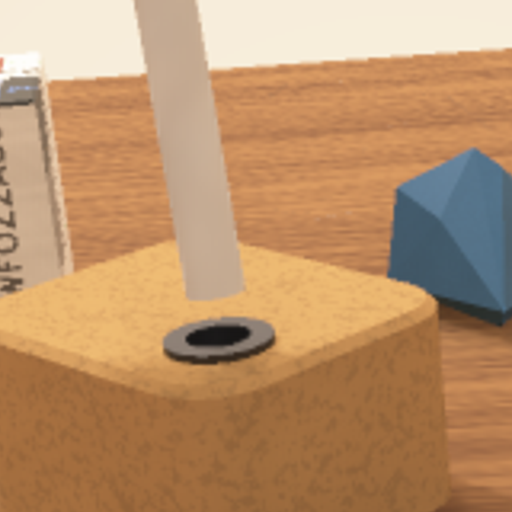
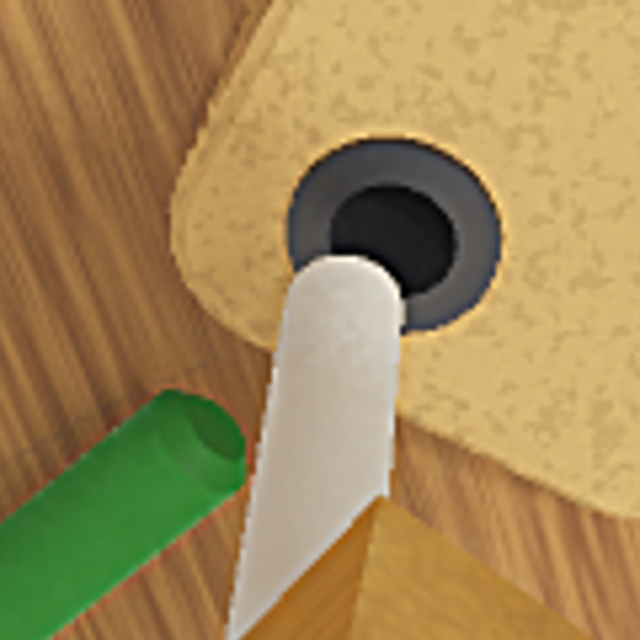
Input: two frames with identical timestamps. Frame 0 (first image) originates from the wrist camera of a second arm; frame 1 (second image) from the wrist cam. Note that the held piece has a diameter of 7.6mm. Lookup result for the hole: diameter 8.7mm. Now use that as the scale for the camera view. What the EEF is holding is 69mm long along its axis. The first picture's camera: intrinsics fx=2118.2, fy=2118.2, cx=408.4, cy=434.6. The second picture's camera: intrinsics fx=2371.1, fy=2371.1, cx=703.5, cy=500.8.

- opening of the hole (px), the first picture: (218, 336)
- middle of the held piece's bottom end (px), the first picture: (216, 293)
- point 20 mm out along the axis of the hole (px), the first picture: (200, 186)
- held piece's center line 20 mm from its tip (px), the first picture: (188, 136)
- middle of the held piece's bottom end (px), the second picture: (343, 309)
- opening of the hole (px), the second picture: (393, 241)
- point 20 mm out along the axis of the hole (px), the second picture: (355, 399)
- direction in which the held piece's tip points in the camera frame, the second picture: [-0.08, -0.49, 0.87]
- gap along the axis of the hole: 6.7 mm
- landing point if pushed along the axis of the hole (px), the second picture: (357, 259)
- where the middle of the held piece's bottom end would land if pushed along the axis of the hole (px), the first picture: (222, 343)
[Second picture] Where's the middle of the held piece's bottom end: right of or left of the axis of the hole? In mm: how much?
2.0 mm left
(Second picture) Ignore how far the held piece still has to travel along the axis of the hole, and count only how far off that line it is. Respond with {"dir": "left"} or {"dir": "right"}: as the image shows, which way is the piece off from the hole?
{"dir": "left"}
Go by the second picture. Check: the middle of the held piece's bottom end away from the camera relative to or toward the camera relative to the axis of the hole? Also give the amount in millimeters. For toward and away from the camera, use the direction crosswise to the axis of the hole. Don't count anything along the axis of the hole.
2.0 mm away
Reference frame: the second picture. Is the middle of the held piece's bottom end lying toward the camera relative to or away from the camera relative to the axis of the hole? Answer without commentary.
away
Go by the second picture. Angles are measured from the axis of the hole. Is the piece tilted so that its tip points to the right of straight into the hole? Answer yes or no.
no
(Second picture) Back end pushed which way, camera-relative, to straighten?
Away from the camera.
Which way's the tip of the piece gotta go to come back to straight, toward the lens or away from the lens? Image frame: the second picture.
Toward
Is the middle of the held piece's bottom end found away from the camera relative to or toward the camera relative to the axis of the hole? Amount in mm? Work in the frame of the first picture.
2.9 mm toward
